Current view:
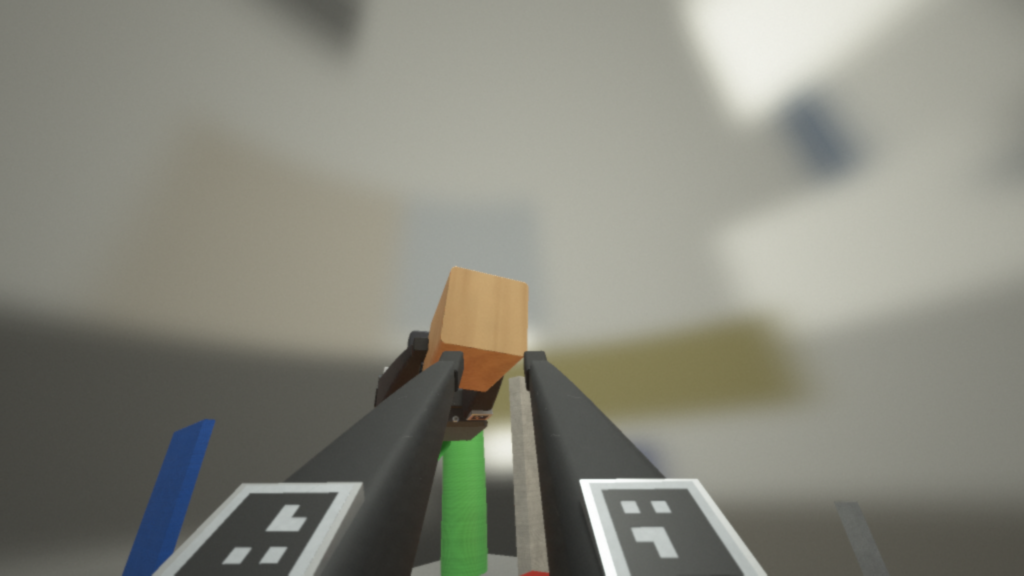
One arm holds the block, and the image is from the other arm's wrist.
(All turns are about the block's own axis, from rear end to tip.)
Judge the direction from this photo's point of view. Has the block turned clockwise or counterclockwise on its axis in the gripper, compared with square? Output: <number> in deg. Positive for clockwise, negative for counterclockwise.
7
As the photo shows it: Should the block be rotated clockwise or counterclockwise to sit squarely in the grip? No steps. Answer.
counterclockwise
